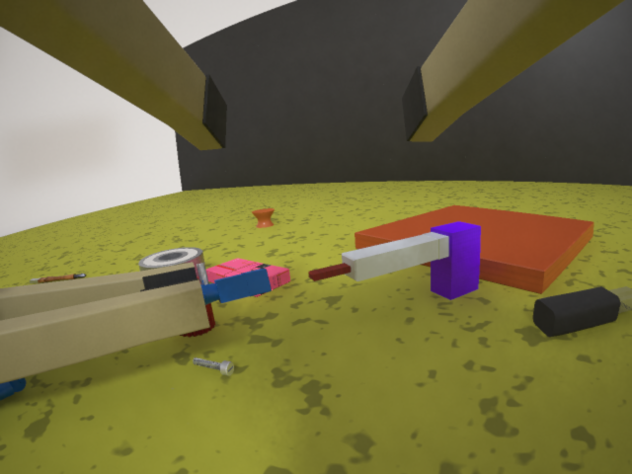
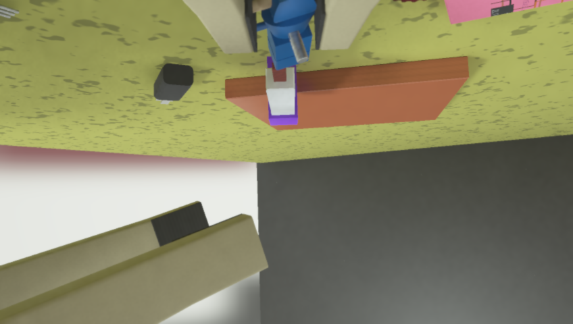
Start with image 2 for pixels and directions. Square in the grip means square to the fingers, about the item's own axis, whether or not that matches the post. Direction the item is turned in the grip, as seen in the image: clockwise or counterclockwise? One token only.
counterclockwise
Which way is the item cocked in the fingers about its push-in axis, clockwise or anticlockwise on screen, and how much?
anticlockwise, 16°
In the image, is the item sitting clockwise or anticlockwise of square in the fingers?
anticlockwise
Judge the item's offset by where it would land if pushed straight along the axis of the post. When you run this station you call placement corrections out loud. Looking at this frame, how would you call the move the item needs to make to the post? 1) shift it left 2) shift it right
1
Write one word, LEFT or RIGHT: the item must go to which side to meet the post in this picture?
LEFT
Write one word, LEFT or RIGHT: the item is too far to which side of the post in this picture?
RIGHT
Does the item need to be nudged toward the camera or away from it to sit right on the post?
Away from it
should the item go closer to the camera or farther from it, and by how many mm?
farther from the camera, 1.7 mm
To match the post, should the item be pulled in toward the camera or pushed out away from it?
Pushed out
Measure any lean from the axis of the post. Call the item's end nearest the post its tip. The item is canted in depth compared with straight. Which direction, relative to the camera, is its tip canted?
Toward the camera
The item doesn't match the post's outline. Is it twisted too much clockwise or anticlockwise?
anticlockwise
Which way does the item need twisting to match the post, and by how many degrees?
Clockwise, 16°
